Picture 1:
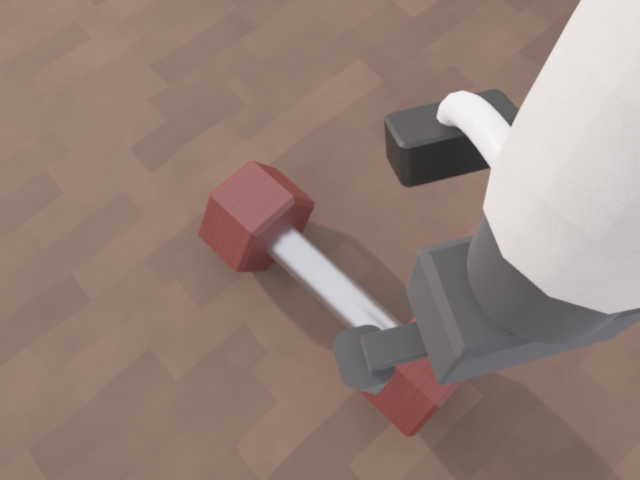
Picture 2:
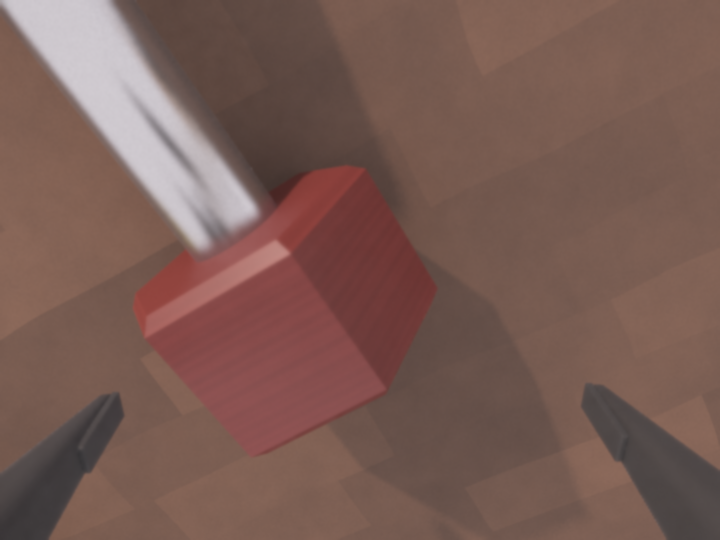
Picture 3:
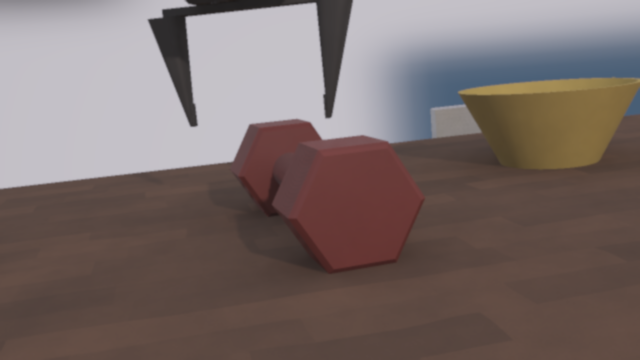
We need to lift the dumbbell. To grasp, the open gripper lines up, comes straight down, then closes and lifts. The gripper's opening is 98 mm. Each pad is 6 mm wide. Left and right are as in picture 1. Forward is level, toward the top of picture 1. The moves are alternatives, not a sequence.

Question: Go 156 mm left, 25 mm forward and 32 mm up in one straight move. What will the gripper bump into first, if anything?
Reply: Nothing

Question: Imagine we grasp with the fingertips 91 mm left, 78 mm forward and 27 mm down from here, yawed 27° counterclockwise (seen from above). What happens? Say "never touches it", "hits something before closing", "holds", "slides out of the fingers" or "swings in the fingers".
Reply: slides out of the fingers

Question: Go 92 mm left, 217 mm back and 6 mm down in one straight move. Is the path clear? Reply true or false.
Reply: false

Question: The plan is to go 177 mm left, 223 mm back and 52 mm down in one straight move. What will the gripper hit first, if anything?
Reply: The bowl

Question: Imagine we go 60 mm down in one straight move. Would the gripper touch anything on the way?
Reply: Yes
